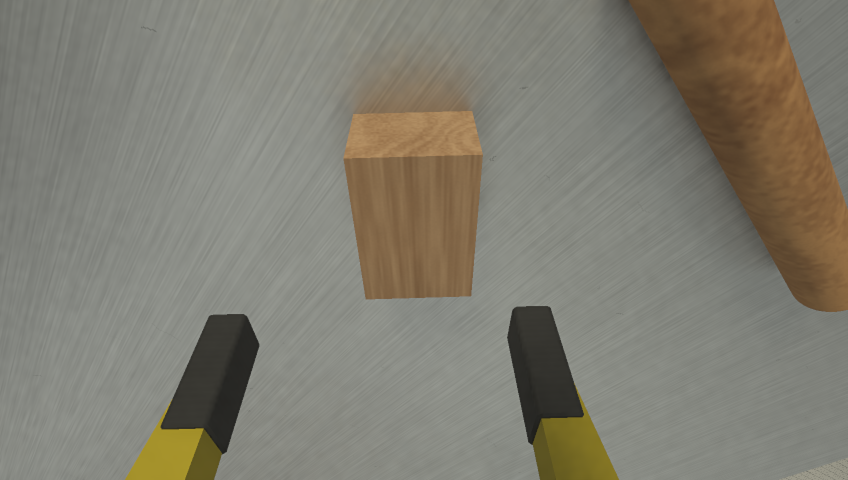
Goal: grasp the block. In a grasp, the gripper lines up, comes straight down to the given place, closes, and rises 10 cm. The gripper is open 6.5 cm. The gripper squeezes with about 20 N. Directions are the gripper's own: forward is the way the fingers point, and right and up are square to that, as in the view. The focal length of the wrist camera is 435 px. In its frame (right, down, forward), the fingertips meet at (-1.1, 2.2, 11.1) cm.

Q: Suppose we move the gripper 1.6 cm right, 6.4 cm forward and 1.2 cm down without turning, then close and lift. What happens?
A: It's held firmly, and lifts cleanly.

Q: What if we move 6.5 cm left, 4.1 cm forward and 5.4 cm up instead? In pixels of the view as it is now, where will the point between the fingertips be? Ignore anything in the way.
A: (104, 60)

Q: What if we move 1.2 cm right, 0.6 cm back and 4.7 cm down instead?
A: (430, 432)
